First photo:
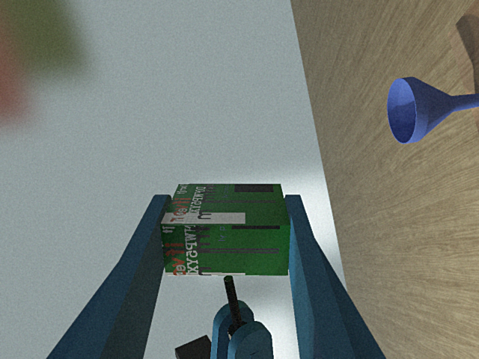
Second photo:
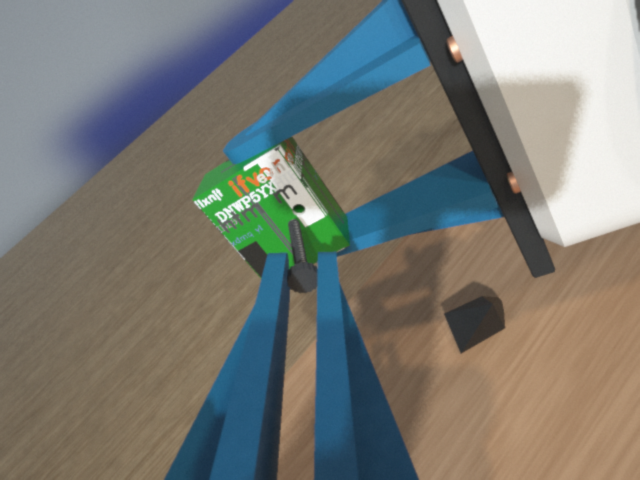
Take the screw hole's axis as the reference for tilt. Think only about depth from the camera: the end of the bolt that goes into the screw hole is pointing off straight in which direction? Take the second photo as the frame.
Toward the camera

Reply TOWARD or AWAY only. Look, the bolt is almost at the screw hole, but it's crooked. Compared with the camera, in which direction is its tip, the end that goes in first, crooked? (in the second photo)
TOWARD

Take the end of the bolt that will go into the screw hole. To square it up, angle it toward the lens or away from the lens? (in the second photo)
Away from the lens

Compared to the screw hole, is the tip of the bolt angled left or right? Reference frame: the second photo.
Left.

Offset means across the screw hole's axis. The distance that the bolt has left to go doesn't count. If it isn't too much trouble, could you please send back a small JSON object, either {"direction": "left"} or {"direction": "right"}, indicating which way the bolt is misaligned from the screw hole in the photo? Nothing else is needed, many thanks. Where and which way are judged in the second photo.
{"direction": "left"}

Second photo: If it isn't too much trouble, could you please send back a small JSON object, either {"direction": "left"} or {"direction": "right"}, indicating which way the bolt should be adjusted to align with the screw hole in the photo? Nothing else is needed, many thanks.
{"direction": "right"}

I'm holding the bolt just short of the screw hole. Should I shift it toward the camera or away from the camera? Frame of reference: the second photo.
I should shift it toward the camera.
